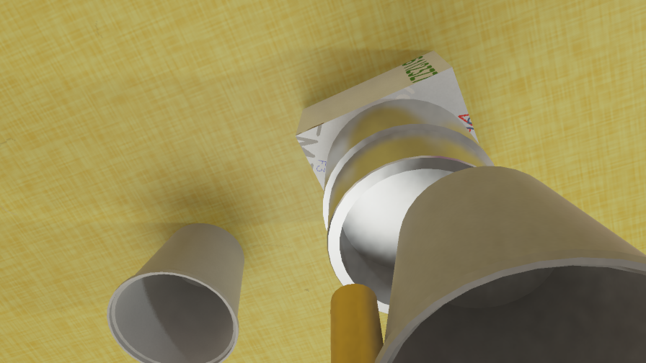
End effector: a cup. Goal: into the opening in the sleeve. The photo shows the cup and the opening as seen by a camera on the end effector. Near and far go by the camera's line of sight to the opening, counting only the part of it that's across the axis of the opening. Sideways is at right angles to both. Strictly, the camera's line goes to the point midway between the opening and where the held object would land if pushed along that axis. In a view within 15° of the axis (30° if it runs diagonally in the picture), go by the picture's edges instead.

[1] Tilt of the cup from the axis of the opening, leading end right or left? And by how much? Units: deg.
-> Right, 2°

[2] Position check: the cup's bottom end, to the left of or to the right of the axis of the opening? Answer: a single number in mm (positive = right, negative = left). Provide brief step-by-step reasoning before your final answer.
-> Leading end at (481, 242), opening at (421, 244)
Gap along the axis ≈ 14.9 mm
Pushed straight in, it lands at (466, 213)
Its miss has a component of 52.9 px right
Scale that way ≈ 3.57 px/mm
Offset = 52.9 / 3.57 = 14.8 mm
Answer: +14.8

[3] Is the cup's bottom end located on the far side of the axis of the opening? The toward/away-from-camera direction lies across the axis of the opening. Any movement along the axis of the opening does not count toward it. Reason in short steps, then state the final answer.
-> Leading end at (481, 242), opening at (421, 244)
Gap along the axis ≈ 14.9 mm
Pushed straight in, it lands at (466, 213)
Its miss has a component of 14.5 px to the near side
Scale that way ≈ 2.99 px/mm
Offset = 14.5 / 2.99 = 4.8 mm
Answer: No

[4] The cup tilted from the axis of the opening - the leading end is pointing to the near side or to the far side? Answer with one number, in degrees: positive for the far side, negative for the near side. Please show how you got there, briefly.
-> If it were straight, the cup would be seen about 36° from end-on
It's seen about 32° from end-on
Its tail end leans 36 - 32 = 4° to the near side, so its leading end points to the far side
Answer: +4
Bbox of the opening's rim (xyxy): [339, 168, 505, 309]
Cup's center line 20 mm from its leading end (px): (501, 289)
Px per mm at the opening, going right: 3.5
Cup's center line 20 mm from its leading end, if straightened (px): (506, 292)
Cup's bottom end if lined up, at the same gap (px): (430, 275)
